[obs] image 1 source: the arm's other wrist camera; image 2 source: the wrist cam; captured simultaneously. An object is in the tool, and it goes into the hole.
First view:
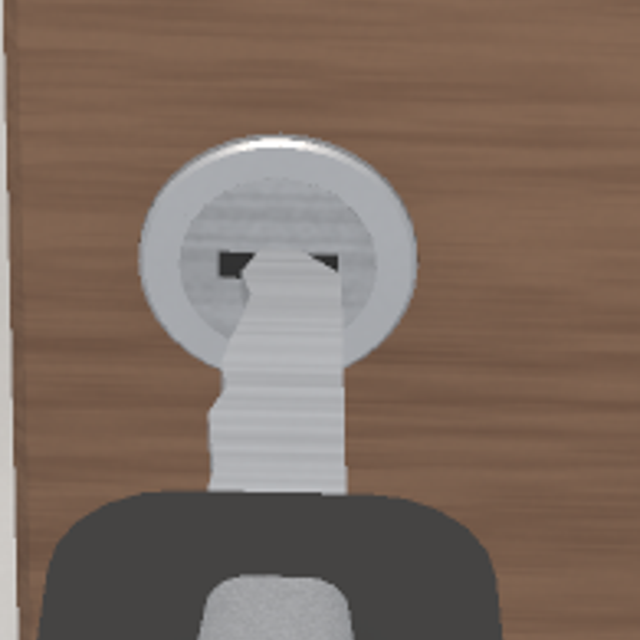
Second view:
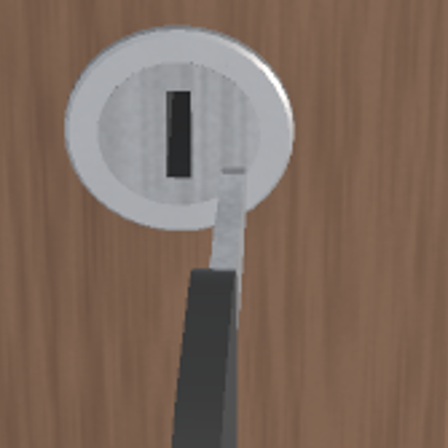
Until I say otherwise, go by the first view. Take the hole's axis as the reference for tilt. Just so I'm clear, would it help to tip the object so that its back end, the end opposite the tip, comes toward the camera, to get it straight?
Yes
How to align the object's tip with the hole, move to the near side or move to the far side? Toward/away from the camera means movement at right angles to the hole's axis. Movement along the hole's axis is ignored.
far side
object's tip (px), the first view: [278, 261]
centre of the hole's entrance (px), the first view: [277, 266]
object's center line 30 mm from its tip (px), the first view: [272, 545]
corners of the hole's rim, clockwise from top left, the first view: [218, 251], [338, 254], [337, 280], [217, 277]
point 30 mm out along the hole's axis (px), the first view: [268, 518]
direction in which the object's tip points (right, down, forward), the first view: [0.01, -0.39, 0.92]
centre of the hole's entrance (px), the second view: [178, 134]
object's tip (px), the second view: [234, 181]
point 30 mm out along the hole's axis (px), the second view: [166, 336]
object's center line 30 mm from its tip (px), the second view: [214, 404]
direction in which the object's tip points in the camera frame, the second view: [0.06, -0.36, 0.93]
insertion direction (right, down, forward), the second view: [0.02, -0.35, 0.94]
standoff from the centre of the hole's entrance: 7.6 mm
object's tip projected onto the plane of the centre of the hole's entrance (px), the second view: [234, 136]
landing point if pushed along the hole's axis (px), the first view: [280, 206]
